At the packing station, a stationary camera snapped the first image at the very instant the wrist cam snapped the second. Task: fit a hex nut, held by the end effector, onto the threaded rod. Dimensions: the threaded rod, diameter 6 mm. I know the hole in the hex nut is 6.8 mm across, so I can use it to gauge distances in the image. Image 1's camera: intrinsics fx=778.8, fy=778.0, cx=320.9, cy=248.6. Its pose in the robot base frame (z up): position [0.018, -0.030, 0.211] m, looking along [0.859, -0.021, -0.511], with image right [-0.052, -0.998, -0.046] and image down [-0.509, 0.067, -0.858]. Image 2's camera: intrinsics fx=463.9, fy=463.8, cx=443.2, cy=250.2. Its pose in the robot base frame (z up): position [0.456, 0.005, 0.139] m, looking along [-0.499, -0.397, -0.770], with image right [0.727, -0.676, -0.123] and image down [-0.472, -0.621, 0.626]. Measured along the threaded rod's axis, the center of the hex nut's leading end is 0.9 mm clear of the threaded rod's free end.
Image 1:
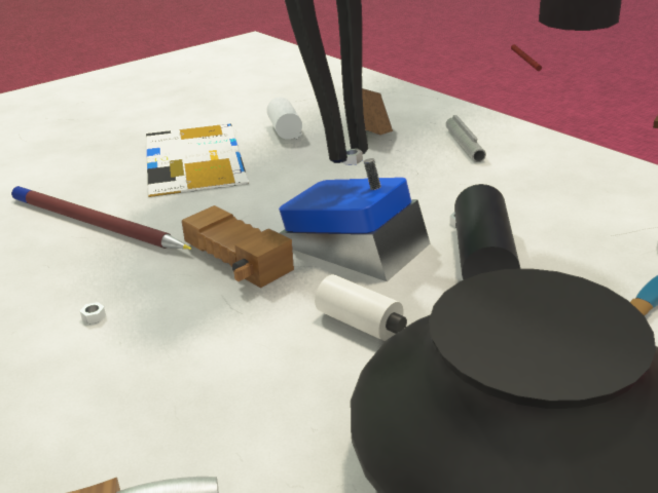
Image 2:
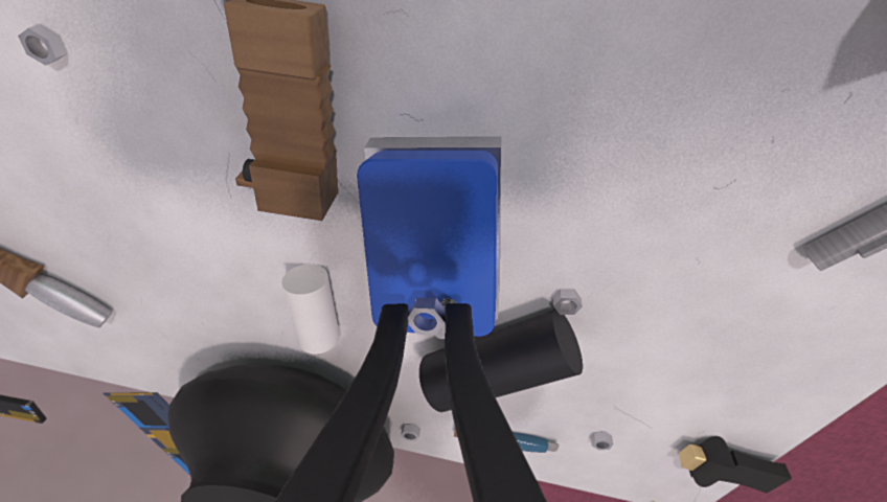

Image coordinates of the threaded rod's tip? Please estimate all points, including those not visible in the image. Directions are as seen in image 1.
(368, 160)
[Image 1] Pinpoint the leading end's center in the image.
(352, 161)
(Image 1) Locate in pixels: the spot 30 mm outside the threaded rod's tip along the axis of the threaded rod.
(354, 102)
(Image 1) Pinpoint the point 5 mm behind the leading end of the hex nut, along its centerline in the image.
(351, 152)
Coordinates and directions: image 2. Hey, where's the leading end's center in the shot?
(428, 310)
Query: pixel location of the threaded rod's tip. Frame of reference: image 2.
(442, 331)
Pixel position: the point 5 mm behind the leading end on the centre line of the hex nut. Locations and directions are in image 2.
(425, 321)
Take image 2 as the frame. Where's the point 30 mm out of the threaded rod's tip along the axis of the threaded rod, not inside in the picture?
(424, 400)
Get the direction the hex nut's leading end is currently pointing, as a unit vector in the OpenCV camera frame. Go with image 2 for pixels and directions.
[0.13, -0.53, 0.84]
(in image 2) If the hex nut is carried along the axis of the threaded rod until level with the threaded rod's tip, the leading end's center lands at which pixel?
(428, 308)
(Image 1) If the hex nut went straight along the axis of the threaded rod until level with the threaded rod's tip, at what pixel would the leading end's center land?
(352, 163)
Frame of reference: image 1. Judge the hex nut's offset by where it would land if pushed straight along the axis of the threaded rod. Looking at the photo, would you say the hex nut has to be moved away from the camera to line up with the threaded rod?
No
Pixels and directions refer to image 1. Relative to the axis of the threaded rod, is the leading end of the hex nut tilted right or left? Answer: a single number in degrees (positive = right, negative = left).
-7
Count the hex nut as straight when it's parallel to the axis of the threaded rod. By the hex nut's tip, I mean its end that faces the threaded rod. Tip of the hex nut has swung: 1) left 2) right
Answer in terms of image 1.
1
